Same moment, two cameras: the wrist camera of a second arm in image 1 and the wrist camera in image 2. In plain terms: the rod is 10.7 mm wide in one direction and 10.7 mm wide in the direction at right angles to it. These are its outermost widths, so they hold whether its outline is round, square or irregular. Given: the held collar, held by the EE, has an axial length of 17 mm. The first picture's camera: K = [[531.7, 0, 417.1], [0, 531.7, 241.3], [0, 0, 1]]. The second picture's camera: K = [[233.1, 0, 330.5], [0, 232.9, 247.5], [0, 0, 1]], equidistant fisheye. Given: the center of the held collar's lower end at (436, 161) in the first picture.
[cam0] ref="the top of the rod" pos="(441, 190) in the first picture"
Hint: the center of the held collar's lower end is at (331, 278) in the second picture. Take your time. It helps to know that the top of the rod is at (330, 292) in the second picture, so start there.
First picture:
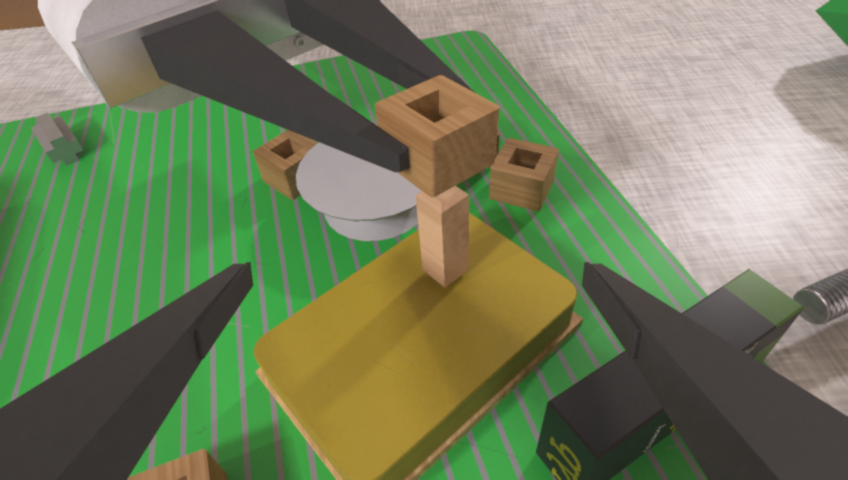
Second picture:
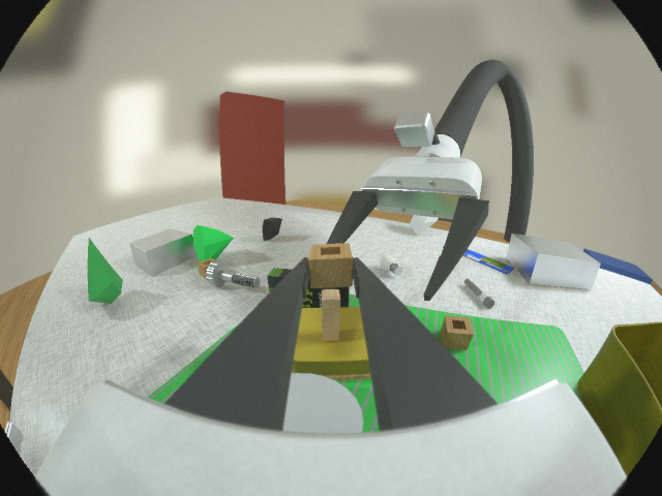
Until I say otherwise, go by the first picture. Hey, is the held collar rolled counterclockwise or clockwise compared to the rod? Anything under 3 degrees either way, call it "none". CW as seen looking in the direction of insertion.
none
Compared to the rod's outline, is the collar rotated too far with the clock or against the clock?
with
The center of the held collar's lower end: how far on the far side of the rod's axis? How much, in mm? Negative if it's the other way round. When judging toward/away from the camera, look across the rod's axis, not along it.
0.2
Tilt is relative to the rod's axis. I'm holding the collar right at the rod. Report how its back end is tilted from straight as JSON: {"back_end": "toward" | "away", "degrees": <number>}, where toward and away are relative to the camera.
{"back_end": "away", "degrees": 2}
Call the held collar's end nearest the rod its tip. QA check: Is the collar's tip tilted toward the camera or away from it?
The tip is tilted 2° toward the camera.
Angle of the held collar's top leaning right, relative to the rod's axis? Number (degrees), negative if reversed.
2
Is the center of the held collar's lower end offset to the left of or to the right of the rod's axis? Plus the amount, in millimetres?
Left, 1.0 mm
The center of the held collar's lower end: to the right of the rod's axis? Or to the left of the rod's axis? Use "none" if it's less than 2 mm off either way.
none
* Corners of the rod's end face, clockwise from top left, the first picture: (424, 190), (442, 178), (459, 189), (441, 201)
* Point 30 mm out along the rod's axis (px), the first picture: (437, 95)
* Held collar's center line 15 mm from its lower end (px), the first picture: (436, 112)
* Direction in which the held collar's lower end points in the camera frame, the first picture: [0.03, 0.71, 0.70]
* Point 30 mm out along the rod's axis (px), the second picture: (330, 244)
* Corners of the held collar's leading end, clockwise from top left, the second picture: (313, 270), (349, 268), (352, 286), (310, 288)
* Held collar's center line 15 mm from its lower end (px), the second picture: (330, 253)
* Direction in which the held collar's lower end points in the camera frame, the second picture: [0.05, 0.93, 0.35]
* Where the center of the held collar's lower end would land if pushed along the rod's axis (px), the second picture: (331, 292)
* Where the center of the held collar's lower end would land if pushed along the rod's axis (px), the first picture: (438, 189)
